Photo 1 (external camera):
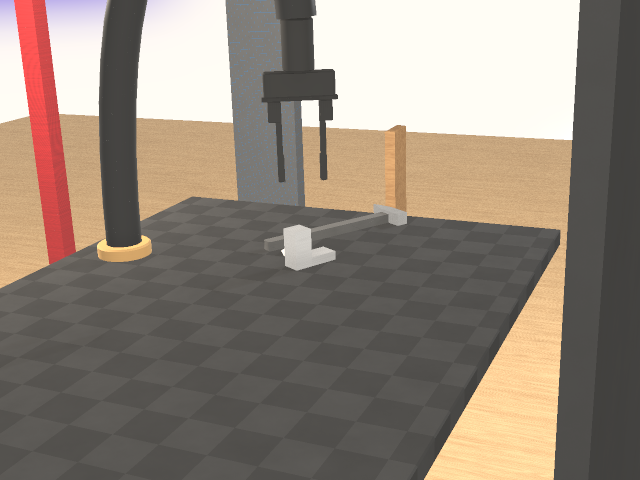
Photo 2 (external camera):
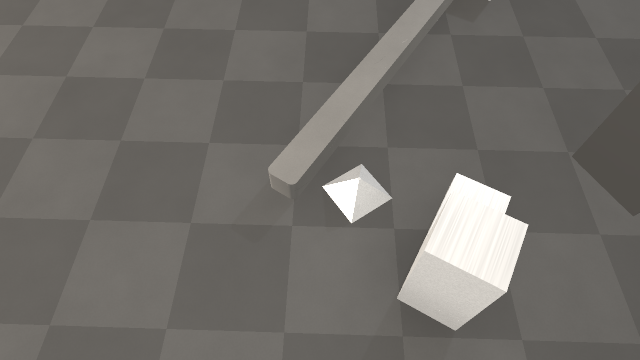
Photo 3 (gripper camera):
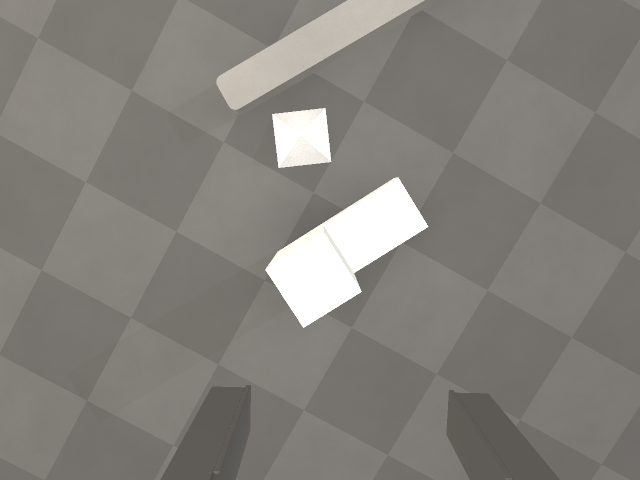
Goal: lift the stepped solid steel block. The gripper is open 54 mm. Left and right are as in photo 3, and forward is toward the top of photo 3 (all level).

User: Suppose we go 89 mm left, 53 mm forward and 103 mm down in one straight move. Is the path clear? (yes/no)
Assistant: yes
